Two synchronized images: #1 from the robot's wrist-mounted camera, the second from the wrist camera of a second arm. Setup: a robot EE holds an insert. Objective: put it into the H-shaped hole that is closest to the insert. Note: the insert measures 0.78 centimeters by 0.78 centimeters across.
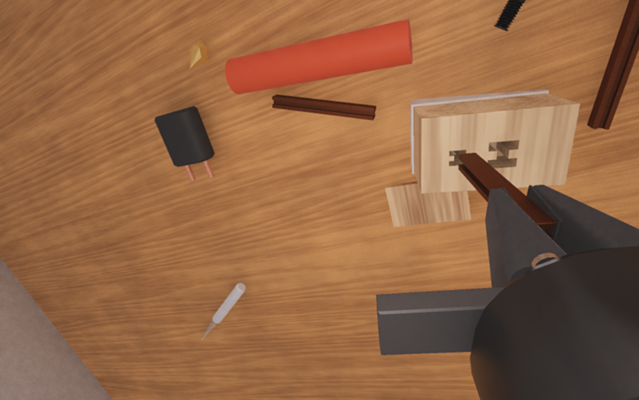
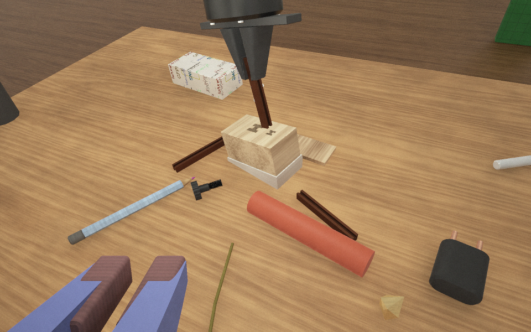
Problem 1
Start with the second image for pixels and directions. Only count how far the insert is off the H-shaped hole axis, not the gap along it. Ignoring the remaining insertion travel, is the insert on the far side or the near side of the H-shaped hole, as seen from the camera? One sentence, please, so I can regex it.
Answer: It is on the far side.

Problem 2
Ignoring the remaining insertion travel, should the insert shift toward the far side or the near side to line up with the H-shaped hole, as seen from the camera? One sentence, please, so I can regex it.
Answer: It should shift toward the near side.

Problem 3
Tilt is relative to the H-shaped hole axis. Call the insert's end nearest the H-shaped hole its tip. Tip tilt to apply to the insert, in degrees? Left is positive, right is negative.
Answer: +2°

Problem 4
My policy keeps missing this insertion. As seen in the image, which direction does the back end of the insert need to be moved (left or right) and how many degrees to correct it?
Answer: Right, 2 degrees

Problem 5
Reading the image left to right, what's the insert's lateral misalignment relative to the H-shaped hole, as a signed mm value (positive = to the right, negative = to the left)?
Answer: -2.4 mm

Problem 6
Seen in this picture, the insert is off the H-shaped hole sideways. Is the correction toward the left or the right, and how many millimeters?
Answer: Toward the right, 2.4 mm

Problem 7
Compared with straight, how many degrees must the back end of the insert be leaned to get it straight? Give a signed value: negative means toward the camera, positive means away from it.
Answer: -3°

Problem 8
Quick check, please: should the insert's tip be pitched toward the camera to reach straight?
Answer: No
